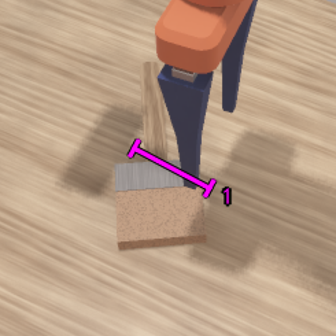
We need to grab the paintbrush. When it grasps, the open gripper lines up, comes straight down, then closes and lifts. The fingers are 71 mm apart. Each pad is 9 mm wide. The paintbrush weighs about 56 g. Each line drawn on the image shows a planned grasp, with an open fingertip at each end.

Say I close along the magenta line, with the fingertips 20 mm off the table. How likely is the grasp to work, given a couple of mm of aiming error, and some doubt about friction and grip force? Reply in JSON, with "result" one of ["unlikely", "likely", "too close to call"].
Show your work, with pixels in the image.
Open fingertips: (134, 148) and (209, 188)
Way in: clear.
Between the pads: nothing. They close 7 mm short of it.
Answer: {"result": "unlikely"}
